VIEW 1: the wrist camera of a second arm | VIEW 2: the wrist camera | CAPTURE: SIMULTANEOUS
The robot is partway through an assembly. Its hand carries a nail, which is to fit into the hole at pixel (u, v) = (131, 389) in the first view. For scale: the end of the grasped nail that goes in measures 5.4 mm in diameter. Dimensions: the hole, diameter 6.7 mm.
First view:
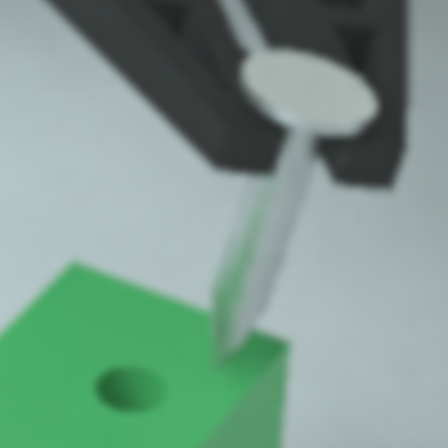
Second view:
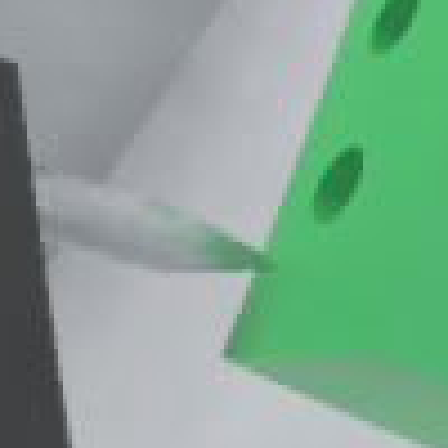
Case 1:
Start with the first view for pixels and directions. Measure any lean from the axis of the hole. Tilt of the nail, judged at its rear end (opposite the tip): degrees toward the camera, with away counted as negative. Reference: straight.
-5°
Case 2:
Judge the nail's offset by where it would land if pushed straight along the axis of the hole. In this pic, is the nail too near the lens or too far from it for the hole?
Too far
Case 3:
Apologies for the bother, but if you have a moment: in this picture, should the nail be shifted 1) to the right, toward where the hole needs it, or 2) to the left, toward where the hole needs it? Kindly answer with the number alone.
2
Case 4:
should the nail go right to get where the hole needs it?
no
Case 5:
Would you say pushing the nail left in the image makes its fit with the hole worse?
No
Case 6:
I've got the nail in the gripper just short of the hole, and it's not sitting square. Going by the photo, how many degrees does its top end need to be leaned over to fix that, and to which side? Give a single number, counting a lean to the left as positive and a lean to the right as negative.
12°
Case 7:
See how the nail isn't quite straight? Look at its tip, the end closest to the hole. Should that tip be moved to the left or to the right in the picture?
Right
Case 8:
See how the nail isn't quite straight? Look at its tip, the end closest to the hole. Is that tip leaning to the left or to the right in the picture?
Left
